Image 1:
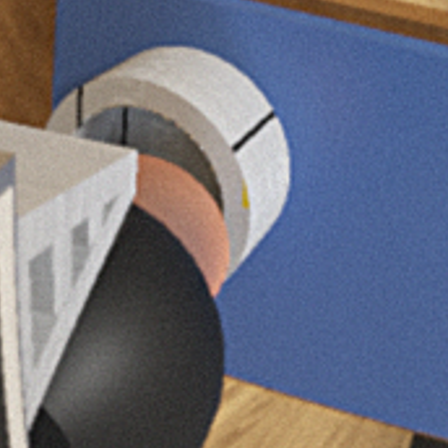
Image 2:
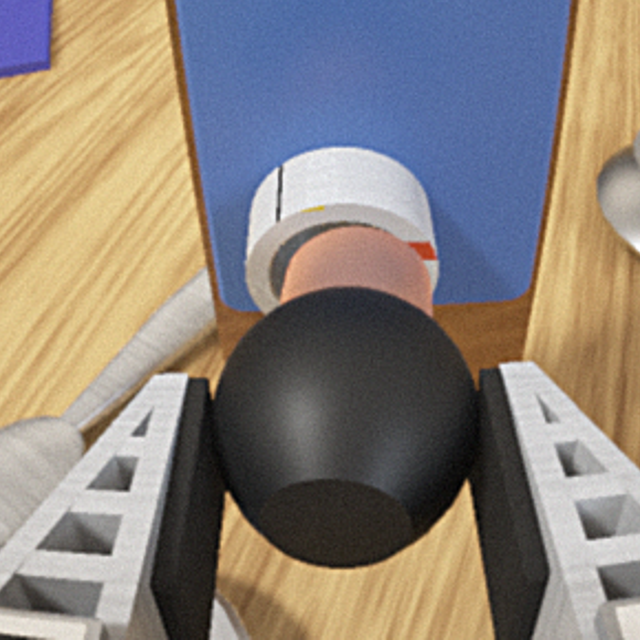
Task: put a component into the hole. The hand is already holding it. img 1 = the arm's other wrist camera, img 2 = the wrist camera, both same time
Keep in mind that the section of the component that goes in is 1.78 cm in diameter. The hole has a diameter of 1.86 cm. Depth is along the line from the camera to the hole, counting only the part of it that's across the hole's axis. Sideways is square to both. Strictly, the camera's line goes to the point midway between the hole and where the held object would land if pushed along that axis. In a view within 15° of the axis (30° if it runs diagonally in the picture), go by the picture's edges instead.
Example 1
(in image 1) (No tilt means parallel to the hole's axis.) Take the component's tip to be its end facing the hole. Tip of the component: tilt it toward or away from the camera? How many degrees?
Toward, 9.9°
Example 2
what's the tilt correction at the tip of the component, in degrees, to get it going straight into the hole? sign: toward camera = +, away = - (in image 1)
+9.9°
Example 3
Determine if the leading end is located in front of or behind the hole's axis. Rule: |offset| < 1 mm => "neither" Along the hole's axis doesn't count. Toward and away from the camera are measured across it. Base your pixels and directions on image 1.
neither
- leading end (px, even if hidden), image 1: (144, 237)
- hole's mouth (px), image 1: (139, 193)
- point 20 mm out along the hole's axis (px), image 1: (35, 284)
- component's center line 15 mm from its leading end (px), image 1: (93, 305)
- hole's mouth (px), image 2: (342, 277)
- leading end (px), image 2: (358, 284)
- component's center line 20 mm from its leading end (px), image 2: (348, 396)
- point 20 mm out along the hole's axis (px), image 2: (346, 400)
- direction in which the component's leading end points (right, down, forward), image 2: [0.09, -0.40, 0.91]
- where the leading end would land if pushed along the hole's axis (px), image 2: (356, 259)
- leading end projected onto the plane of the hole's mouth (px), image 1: (164, 218)
